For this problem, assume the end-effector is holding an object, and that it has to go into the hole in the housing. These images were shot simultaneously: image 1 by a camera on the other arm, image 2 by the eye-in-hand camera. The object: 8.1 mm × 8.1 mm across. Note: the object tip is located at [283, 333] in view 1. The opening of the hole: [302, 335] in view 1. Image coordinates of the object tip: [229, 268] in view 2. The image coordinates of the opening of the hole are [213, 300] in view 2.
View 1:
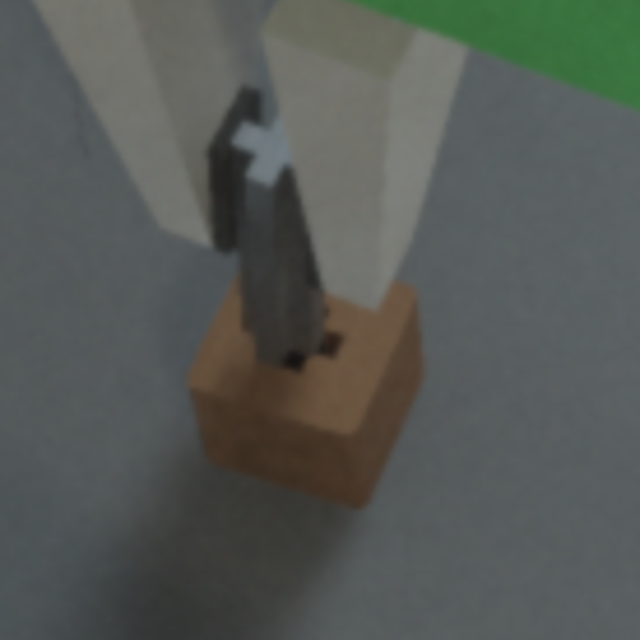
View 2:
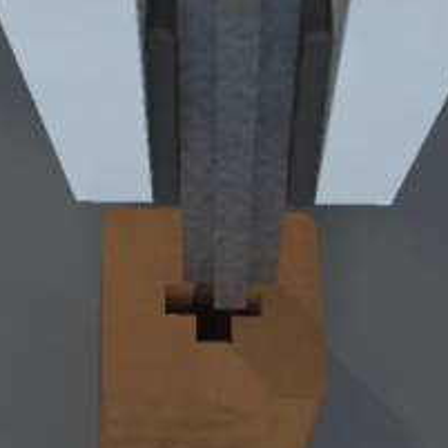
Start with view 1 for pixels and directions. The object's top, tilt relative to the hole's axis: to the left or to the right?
Right
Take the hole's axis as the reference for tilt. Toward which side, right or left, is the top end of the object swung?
right
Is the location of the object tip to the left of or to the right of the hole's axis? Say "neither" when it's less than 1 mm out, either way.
Left
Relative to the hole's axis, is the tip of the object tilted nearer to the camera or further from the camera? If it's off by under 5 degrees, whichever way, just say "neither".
neither
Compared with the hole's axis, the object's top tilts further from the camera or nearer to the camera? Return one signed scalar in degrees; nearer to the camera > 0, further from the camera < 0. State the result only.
2.8
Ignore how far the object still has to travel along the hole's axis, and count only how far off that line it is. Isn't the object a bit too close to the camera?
Yes
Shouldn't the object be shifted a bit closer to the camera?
No
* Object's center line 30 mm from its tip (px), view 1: [277, 178]
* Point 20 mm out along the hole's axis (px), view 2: [238, 159]
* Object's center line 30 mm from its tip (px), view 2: [237, 26]
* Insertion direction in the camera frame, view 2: [-0.09, 0.47, 0.88]
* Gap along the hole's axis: 2 mm
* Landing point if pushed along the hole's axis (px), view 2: [226, 283]
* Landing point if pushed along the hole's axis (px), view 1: [285, 345]
